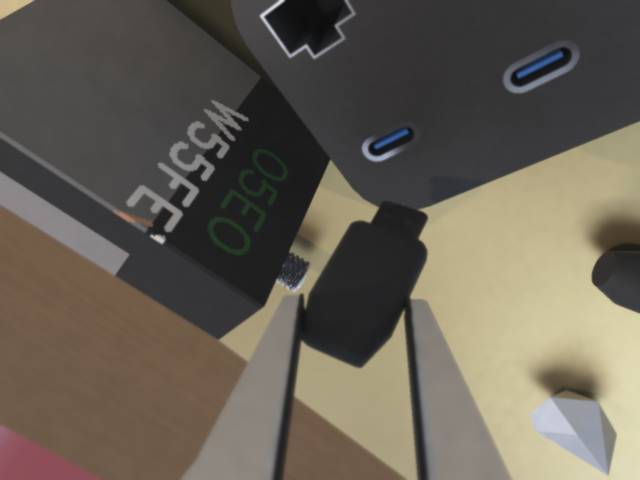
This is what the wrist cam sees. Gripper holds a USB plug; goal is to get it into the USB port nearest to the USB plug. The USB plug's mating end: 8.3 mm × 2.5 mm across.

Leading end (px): (404, 210)
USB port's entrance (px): (390, 141)
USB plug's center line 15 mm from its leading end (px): (368, 278)
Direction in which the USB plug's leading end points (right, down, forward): [0.46, -0.73, 0.51]
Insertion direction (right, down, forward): [0.18, -0.65, 0.73]
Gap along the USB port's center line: 10.4 mm
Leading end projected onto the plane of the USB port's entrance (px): (408, 175)
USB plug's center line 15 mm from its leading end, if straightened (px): (399, 272)
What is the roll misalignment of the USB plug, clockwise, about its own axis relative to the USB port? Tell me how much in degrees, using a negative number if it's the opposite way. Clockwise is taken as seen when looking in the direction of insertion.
33.6
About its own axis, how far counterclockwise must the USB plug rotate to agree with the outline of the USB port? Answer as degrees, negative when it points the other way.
33.6
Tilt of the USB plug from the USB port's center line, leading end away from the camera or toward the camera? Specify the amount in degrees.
12.4 degrees toward
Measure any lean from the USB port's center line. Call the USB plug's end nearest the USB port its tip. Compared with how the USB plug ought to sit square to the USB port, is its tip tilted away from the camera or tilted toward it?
Toward it
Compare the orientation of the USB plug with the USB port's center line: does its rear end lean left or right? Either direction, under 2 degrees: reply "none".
Left
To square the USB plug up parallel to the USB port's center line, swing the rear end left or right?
Right
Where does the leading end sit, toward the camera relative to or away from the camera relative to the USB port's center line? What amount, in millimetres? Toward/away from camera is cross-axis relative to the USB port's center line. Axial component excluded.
6.6 mm away
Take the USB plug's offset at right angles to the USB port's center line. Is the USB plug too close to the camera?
No.
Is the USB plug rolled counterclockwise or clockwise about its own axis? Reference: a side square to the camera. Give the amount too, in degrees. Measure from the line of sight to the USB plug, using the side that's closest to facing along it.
15.9 degrees counterclockwise
